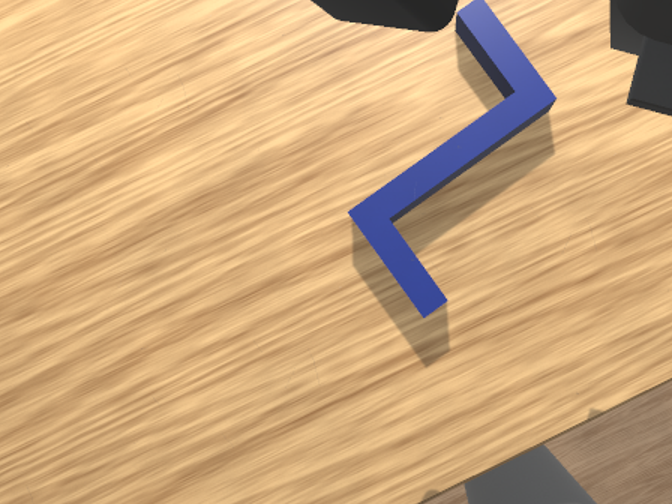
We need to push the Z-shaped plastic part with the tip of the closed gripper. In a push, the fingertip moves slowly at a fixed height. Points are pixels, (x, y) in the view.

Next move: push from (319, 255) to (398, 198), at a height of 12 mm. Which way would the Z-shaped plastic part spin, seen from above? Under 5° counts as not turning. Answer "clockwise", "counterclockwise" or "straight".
straight
